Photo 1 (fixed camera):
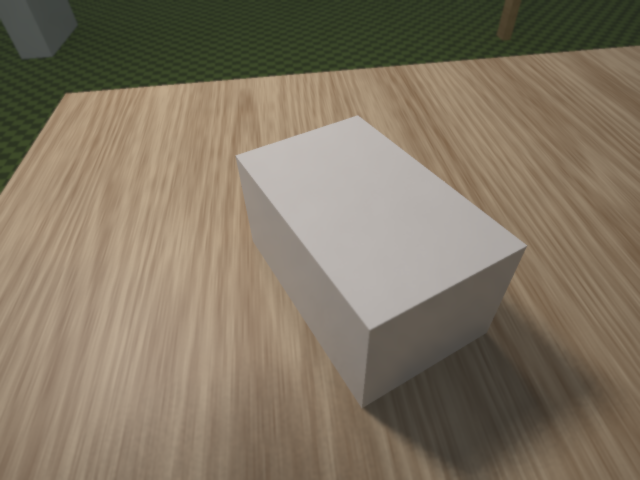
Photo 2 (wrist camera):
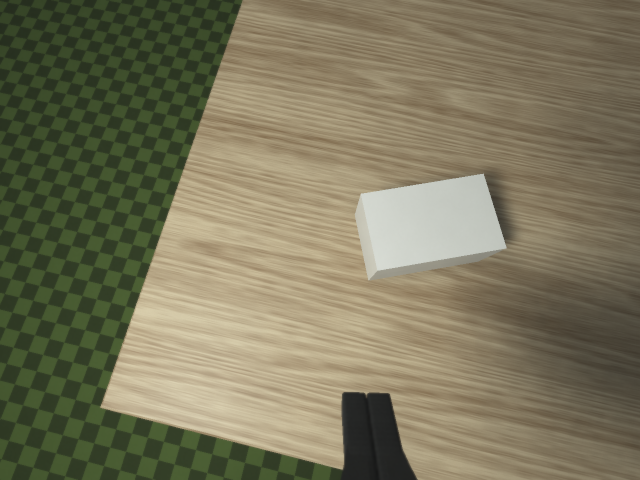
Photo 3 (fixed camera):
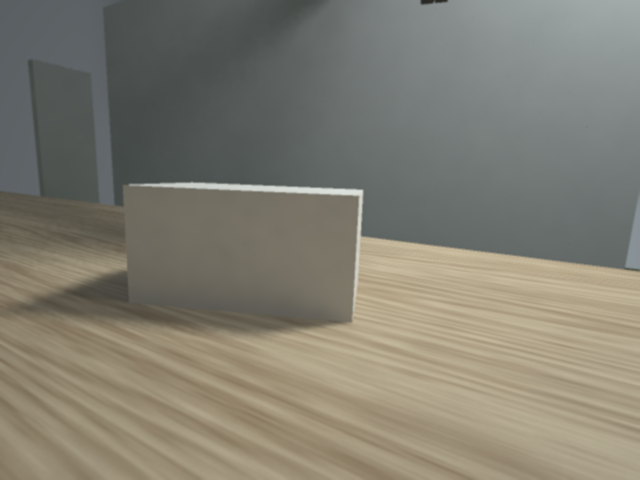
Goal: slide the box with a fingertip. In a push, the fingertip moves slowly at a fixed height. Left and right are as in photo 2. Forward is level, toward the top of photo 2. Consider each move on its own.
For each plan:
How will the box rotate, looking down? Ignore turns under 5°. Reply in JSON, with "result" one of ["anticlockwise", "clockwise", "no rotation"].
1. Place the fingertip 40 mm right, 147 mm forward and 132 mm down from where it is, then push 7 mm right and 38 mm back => {"result": "anticlockwise"}
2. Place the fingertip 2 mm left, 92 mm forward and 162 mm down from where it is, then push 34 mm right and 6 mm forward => {"result": "no rotation"}
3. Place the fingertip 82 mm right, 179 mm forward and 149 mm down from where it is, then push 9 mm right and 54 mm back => {"result": "clockwise"}
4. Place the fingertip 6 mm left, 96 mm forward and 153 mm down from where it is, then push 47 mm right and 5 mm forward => {"result": "no rotation"}
